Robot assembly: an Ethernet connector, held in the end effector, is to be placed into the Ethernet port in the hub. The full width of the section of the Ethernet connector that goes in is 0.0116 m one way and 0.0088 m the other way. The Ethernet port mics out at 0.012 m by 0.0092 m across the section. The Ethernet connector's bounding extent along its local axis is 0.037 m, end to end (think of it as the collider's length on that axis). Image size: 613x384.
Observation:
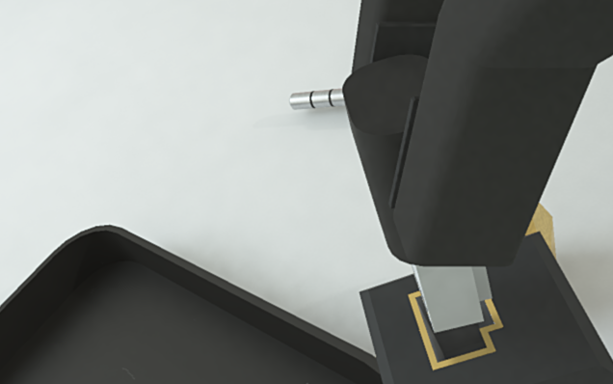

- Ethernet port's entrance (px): (449, 321)
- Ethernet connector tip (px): (446, 295)
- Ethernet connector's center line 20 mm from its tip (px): (420, 194)
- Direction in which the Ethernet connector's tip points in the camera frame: [0.36, 0.77, 0.53]
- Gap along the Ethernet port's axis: 5.5 mm
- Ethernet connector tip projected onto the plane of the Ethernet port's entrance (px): (457, 318)
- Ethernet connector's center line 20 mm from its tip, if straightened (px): (403, 200)

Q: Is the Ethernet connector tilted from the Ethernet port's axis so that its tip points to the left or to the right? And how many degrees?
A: 7° left

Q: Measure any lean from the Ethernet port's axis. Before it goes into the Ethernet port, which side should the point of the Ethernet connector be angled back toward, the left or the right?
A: It should be angled back toward the right.
